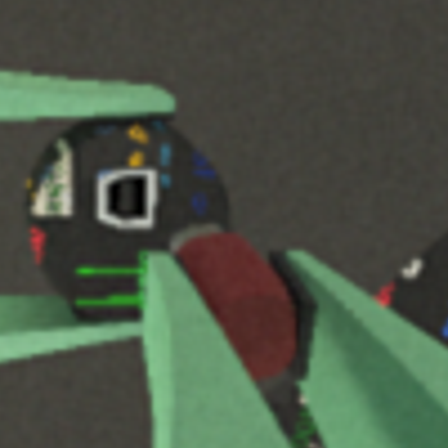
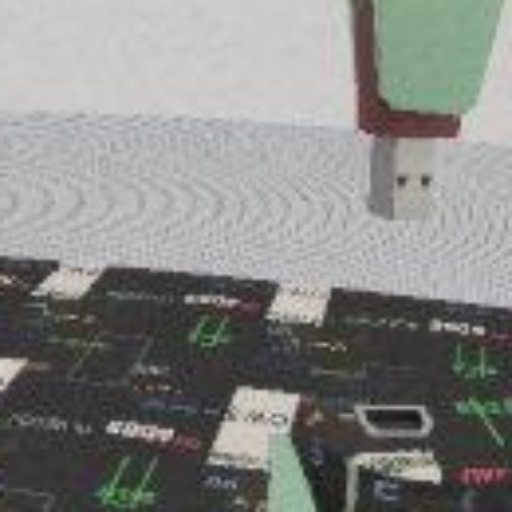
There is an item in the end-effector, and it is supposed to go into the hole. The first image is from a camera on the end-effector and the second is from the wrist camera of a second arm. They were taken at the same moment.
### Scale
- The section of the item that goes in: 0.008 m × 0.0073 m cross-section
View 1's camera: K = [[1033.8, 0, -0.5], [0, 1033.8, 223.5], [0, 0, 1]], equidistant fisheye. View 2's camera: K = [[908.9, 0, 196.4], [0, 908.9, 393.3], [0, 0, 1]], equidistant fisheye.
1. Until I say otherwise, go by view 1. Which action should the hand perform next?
Twist the item 8 degrees clockwise, as seen from its tail end. Shift the item 6.1 mm left. Then push it straight in.
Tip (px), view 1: [194, 250]
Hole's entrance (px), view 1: [126, 198]
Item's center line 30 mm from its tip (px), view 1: [245, 324]
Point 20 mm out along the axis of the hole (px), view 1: [146, 232]
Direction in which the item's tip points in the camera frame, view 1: [-0.05, -0.30, 0.95]
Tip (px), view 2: [402, 216]
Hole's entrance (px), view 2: [395, 420]
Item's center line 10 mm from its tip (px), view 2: [406, 146]
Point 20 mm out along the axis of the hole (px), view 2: [406, 288]
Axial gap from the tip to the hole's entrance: 29.0 mm
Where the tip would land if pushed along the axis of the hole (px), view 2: [388, 403]
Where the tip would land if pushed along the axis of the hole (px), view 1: [159, 198]
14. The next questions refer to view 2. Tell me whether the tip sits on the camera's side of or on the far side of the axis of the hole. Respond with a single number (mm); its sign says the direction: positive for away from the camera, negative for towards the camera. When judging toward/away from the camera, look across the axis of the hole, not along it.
6.0
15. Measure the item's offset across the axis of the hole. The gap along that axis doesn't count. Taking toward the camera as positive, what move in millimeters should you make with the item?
6.0 mm
